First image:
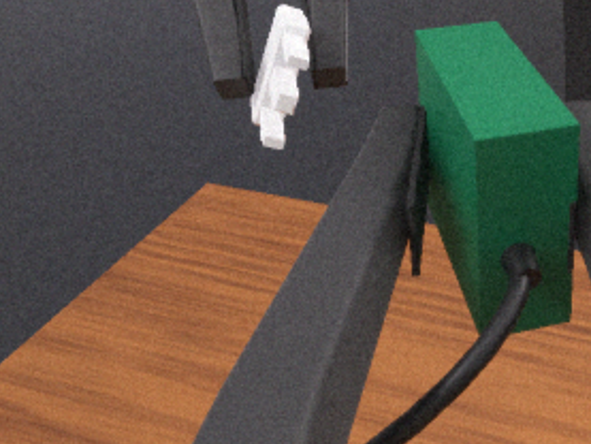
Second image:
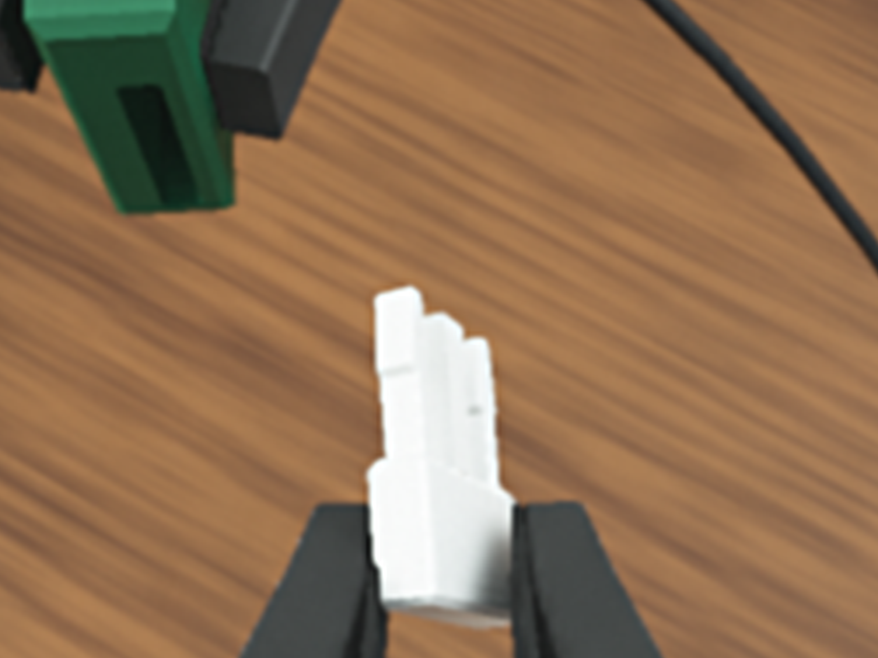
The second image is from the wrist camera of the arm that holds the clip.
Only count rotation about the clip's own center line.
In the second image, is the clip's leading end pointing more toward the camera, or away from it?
Away

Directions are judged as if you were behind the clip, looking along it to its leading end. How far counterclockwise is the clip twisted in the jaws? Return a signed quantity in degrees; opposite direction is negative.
24

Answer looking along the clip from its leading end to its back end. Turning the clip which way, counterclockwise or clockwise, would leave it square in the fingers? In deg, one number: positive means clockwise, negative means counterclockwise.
-24

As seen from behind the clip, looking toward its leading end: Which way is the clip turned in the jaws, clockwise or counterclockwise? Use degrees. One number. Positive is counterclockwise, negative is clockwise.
24
